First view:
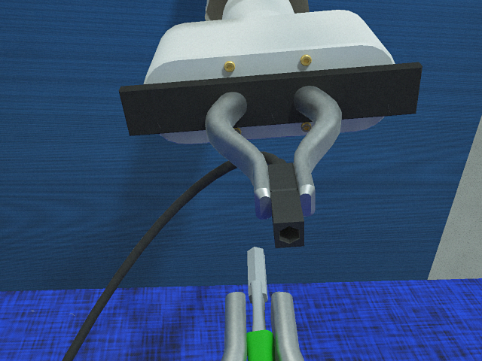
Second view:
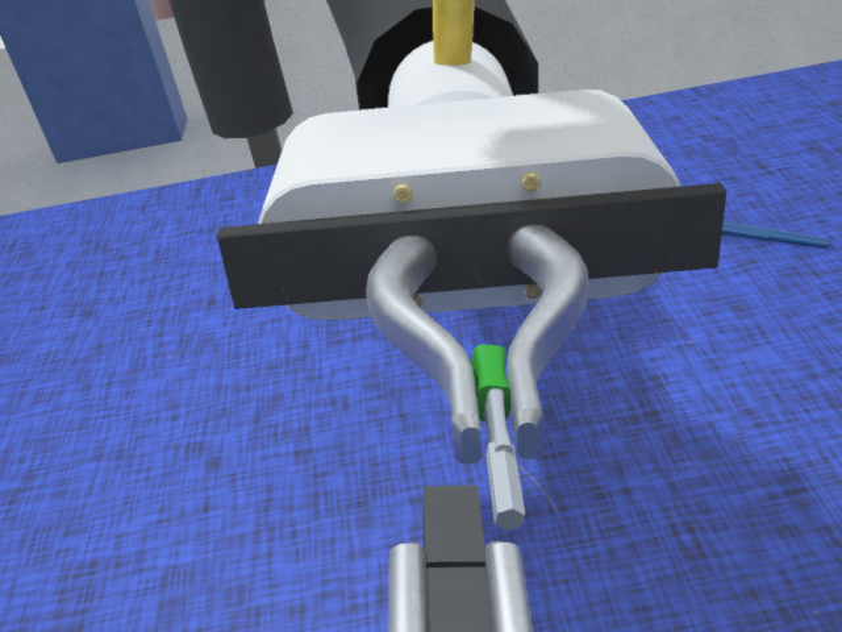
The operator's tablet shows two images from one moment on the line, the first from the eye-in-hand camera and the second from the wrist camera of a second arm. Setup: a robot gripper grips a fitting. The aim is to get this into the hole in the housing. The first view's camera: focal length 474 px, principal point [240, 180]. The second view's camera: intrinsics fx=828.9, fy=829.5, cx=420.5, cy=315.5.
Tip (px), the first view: [255, 253]
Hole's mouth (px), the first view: [289, 235]
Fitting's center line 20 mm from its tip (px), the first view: [258, 304]
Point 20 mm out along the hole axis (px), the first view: [296, 284]
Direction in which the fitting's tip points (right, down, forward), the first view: [-0.01, -0.56, 0.83]
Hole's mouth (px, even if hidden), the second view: [449, 507]
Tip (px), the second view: [509, 519]
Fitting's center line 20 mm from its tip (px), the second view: [499, 442]
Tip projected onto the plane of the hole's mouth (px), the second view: [511, 527]
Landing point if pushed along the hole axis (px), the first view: [255, 249]

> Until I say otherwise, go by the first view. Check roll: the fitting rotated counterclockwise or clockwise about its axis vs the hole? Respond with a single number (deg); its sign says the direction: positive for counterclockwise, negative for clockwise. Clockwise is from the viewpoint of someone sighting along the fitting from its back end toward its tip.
7

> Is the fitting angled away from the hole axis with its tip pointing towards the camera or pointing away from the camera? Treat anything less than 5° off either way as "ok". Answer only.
ok

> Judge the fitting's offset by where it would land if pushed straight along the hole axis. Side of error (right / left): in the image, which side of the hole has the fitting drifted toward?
Left

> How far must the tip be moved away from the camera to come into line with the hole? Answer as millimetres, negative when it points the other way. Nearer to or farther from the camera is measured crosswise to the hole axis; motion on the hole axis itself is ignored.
-4.4

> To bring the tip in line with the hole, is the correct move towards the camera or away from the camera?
Towards
